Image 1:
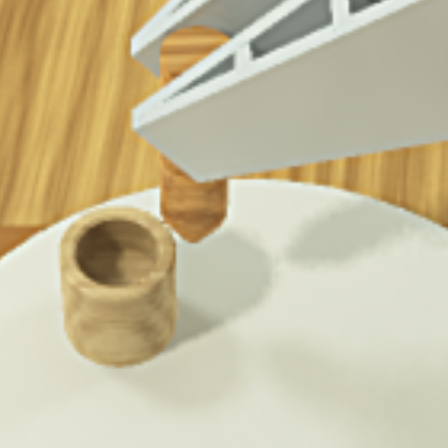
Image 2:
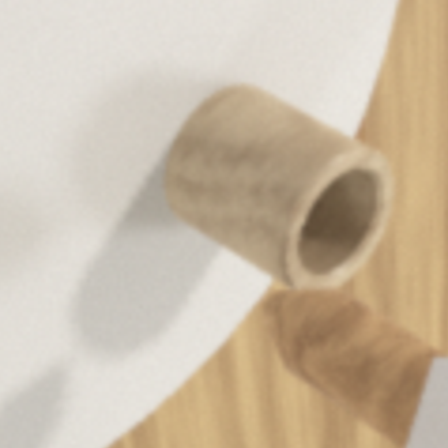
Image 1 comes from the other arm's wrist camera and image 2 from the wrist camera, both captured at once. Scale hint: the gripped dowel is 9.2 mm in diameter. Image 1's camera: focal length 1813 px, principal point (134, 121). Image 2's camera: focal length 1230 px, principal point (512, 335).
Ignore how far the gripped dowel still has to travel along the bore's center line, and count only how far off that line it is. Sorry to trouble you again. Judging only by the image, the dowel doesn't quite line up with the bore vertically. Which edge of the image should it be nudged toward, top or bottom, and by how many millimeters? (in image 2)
Top, 10.0 mm
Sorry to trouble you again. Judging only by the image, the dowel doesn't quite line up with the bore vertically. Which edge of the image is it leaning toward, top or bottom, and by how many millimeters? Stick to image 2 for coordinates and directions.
Bottom, 10.0 mm
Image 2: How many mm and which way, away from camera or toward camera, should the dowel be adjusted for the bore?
3.5 mm away from the camera.
